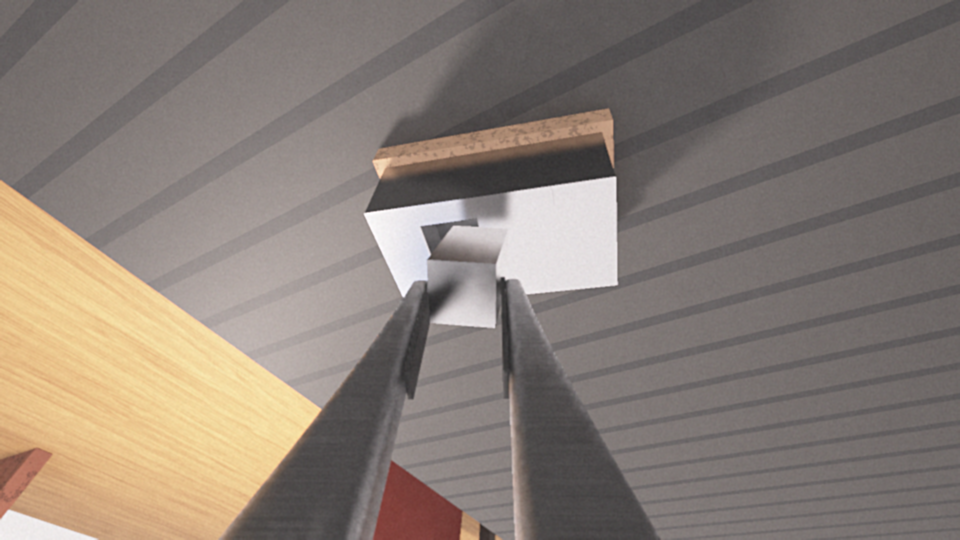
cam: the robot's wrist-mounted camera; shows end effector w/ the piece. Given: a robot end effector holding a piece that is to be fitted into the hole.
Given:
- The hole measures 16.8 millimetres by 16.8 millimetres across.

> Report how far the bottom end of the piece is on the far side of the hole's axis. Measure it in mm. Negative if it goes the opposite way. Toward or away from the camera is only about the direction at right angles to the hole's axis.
-7.4
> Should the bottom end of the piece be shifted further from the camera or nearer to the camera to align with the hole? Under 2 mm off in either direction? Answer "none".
Further
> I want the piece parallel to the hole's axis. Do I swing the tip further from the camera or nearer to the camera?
Nearer
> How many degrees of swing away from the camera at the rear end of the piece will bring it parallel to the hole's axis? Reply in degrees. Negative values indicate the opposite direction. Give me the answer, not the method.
+21
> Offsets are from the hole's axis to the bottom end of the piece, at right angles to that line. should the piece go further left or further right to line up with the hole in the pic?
further left
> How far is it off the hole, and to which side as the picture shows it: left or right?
7.6 mm to the right
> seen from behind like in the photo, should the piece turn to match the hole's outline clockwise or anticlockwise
anticlockwise
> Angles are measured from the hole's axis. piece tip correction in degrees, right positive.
-8
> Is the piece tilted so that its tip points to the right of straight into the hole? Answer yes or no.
yes
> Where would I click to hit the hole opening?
(454, 245)
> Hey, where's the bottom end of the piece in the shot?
(480, 253)
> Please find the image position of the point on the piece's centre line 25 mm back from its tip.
(463, 289)
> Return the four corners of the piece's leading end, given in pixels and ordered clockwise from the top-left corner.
(453, 225), (508, 228), (506, 280), (454, 277)
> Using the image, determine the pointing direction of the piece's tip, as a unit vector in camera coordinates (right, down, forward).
[0.15, -0.35, 0.92]
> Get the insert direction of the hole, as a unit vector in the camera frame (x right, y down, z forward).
[0.07, -0.67, 0.74]
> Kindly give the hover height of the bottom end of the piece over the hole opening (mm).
10.7 mm
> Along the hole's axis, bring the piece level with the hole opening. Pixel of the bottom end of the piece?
(483, 229)
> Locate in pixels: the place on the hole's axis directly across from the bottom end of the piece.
(450, 269)
